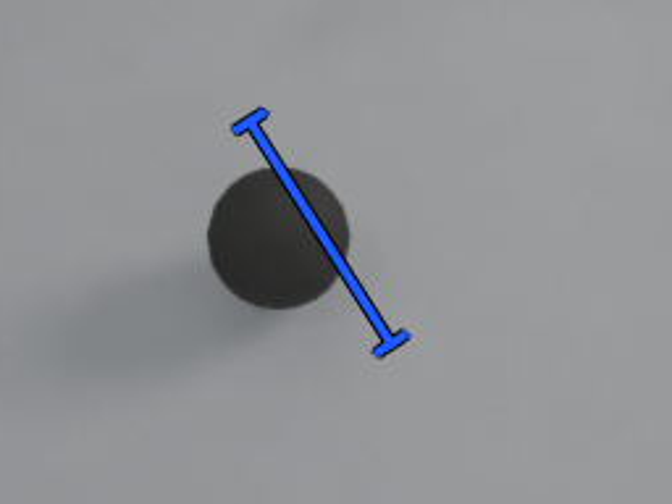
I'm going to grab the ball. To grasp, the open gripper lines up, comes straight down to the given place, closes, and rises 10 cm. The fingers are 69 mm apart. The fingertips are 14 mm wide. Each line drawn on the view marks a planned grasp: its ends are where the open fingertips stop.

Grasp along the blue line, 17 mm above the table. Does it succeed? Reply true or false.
true
